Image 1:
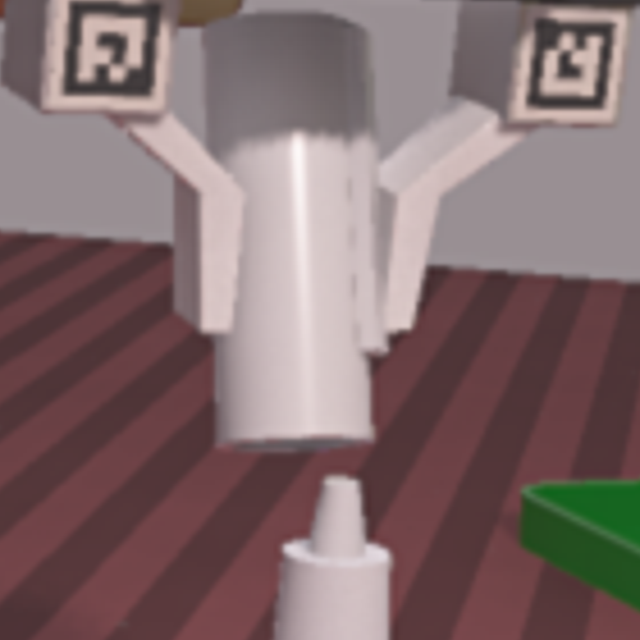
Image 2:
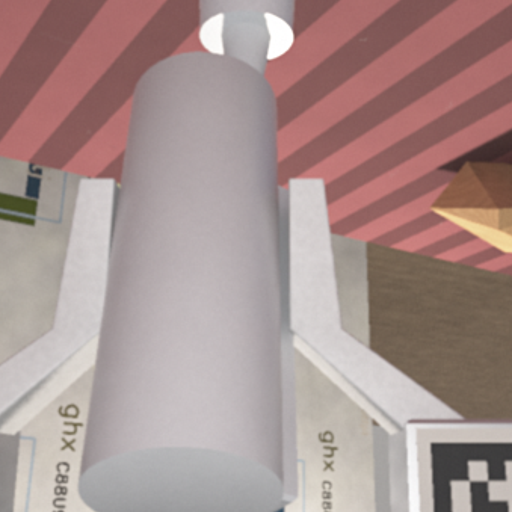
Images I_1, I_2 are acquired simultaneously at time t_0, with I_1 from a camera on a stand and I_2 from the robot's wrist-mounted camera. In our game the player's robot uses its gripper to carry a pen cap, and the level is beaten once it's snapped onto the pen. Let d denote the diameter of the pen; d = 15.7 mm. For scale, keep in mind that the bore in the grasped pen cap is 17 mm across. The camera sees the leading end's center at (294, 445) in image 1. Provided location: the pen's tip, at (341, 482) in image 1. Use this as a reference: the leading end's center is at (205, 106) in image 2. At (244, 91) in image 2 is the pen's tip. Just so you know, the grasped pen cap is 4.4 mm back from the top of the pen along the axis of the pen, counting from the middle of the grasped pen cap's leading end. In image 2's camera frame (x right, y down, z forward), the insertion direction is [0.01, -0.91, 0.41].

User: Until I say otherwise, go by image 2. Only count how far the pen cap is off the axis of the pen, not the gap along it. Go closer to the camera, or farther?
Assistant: Farther.

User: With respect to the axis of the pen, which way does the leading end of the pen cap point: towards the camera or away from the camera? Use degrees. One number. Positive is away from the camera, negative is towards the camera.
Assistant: 18

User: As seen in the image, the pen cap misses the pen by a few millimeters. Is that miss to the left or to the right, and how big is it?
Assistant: To the left, 6 mm

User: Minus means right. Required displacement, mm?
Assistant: -6 mm
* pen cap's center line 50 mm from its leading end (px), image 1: (278, 77)
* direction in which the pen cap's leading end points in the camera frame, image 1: [0.04, 0.99, -0.16]
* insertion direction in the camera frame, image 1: [-0.06, 0.99, 0.14]
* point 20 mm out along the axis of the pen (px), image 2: (241, 216)
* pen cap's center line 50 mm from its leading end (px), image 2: (185, 431)
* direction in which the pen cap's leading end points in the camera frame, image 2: [-0.02, -0.74, 0.68]
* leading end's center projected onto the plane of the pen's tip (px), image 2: (206, 79)
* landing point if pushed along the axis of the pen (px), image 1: (292, 477)

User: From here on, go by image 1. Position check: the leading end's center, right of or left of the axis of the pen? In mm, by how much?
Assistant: left, 6 mm
